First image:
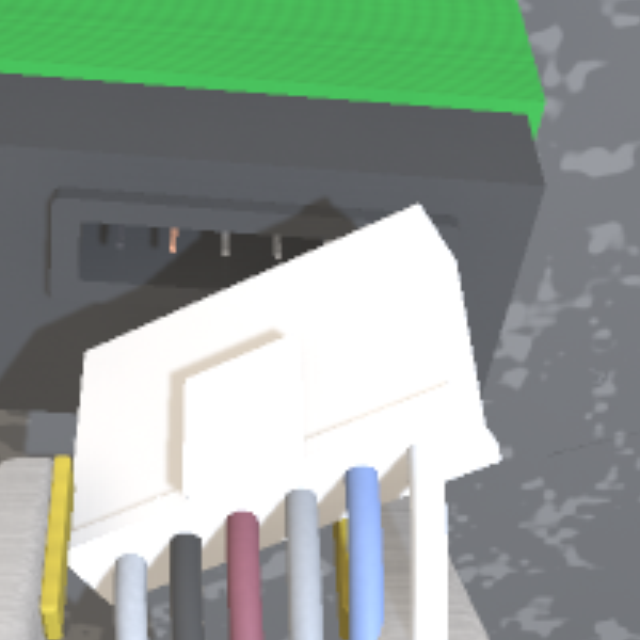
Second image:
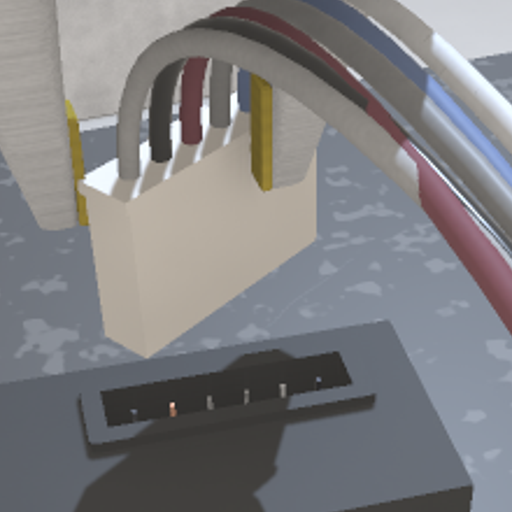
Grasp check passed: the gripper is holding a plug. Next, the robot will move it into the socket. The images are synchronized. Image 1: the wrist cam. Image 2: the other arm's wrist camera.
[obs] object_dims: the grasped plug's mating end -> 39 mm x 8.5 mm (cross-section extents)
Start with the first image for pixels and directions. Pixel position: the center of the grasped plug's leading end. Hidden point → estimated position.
[264, 305]
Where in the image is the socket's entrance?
[251, 263]
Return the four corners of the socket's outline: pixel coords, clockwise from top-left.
[79, 221], [429, 246], [415, 303], [77, 280]
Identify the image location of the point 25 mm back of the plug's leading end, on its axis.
[270, 492]
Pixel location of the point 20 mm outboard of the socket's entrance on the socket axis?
[254, 390]
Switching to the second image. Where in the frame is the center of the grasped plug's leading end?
[216, 287]
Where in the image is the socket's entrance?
[227, 387]
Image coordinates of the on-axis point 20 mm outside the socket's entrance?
[221, 285]
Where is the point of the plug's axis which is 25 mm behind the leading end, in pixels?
[206, 143]
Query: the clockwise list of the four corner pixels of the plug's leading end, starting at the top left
[105, 337], [275, 223], [315, 241], [146, 360]
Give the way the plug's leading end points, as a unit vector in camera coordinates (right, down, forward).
[-0.02, 0.74, 0.67]
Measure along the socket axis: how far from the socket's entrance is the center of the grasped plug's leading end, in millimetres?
14.7 mm
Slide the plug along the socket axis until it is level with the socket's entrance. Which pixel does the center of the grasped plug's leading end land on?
[220, 359]
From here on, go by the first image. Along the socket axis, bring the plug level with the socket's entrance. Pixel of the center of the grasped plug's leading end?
[262, 215]
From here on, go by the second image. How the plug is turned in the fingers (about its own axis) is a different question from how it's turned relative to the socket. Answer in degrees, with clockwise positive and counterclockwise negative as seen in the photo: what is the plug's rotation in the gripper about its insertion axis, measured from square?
-31°
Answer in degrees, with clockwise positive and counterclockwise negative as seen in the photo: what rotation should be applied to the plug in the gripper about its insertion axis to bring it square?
+31°
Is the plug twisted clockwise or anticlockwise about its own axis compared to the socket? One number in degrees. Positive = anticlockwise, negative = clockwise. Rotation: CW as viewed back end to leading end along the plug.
36
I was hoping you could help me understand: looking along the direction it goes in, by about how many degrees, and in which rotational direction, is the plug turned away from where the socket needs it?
36° counterclockwise
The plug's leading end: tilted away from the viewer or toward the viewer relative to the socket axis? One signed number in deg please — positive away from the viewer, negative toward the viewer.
0
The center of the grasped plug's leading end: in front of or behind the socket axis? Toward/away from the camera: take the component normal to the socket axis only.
Behind
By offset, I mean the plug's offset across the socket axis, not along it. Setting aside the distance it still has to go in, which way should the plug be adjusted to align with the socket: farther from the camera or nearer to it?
Nearer
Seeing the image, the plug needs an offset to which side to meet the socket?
The right
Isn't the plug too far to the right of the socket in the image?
No
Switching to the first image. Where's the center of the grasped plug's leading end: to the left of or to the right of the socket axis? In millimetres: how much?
Right, 1.3 mm
